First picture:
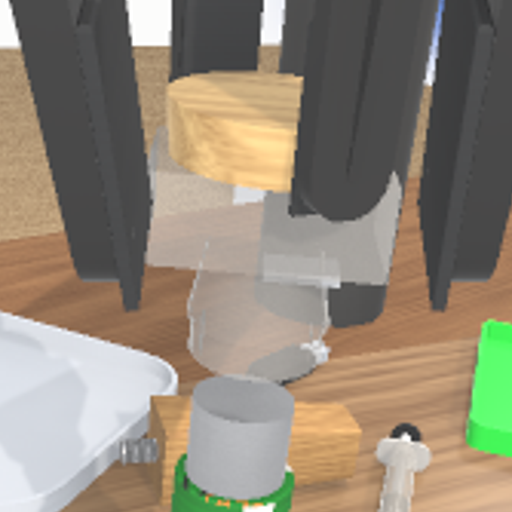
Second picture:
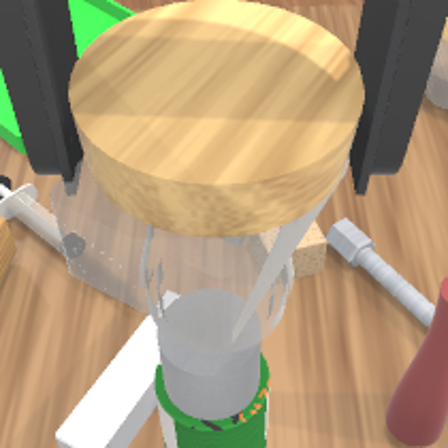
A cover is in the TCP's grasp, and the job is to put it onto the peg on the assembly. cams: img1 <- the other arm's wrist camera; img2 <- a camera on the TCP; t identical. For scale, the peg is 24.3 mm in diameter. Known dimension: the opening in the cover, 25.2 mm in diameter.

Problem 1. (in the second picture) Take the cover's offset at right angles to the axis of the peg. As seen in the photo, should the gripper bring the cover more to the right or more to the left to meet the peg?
It should bring it more to the left.

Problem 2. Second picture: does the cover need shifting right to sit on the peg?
no

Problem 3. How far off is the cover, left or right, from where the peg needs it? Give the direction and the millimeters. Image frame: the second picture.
2.1 mm right

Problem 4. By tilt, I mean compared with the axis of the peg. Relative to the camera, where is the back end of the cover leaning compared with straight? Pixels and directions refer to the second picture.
Toward the camera

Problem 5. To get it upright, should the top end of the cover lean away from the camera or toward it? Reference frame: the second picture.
away

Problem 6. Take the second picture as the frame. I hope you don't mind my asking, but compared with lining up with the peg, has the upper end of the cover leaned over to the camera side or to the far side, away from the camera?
Camera side
